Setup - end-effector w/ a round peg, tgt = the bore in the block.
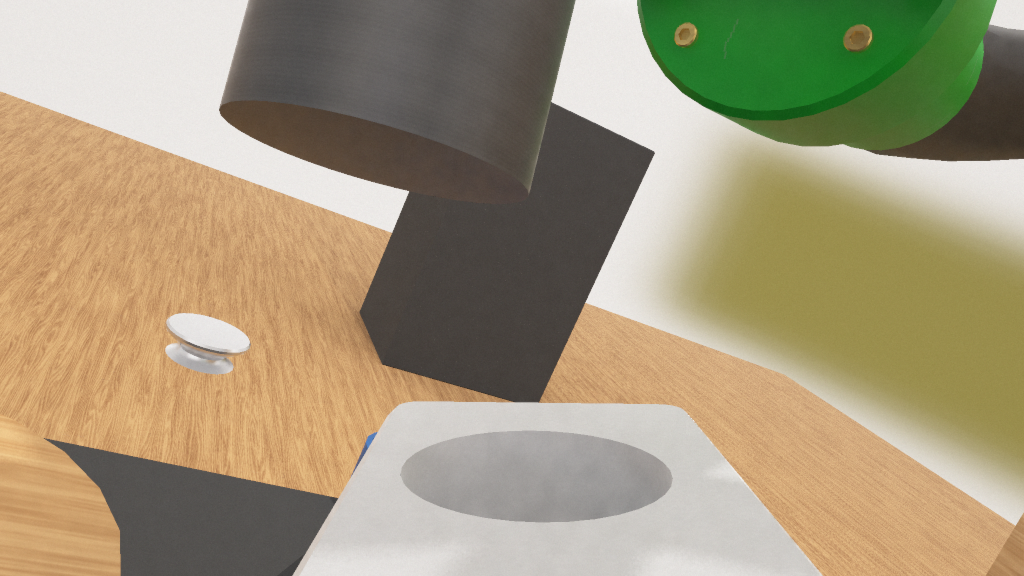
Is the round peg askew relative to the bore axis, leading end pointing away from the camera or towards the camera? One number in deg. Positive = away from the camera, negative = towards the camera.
-9
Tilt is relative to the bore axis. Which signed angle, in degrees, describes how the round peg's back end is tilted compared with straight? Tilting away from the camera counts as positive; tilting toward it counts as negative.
+9°
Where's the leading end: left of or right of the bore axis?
left
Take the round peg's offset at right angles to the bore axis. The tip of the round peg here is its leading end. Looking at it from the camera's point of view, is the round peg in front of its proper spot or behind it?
front
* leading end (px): (378, 159)
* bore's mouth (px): (535, 468)
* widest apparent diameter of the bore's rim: 271 px
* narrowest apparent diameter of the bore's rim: 91 px
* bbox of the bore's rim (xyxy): [400, 430, 672, 521]
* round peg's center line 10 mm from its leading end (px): (403, 60)
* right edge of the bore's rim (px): (667, 467)
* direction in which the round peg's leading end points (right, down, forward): [-0.23, 0.97, -0.07]
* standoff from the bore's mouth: 33.3 mm
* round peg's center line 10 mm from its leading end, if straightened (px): (377, 52)
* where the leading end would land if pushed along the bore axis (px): (380, 495)
